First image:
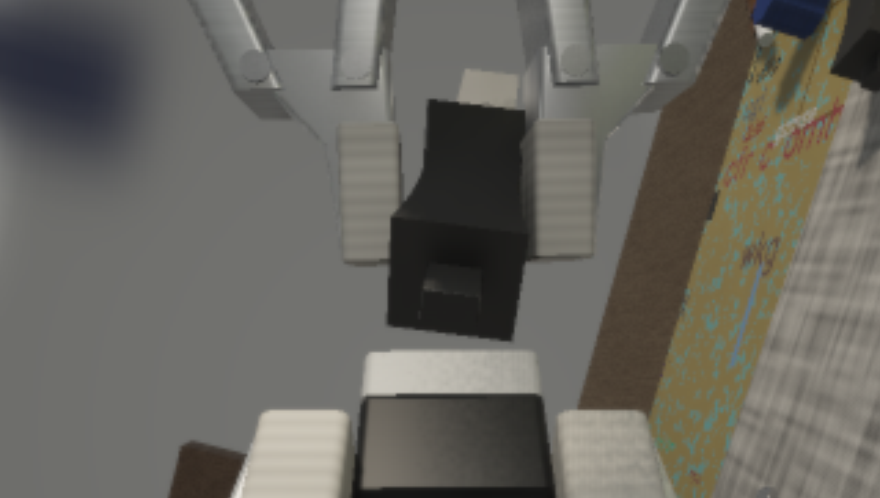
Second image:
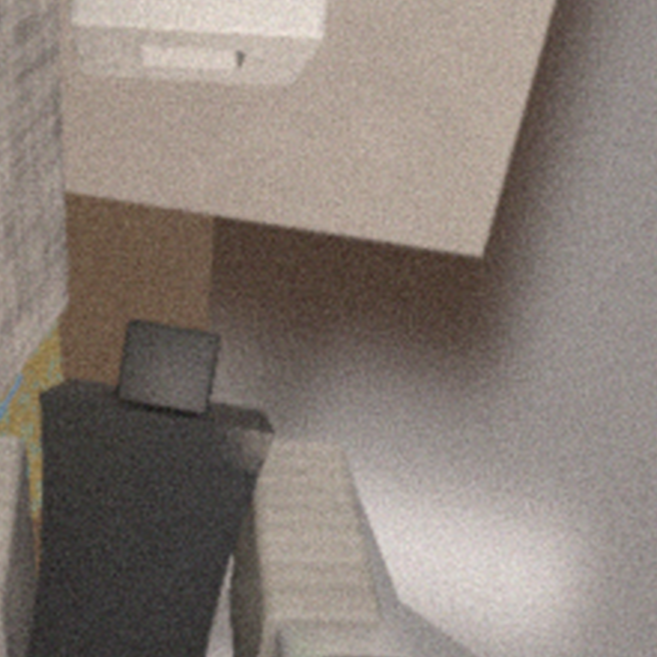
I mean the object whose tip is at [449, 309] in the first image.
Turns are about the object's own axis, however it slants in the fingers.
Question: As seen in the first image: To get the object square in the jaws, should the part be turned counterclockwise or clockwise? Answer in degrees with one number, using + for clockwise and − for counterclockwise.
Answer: -5
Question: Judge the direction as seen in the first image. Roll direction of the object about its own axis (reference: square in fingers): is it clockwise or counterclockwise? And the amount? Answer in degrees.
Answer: 5° clockwise
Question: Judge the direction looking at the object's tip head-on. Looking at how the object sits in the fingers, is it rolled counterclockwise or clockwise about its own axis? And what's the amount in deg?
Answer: 5° clockwise
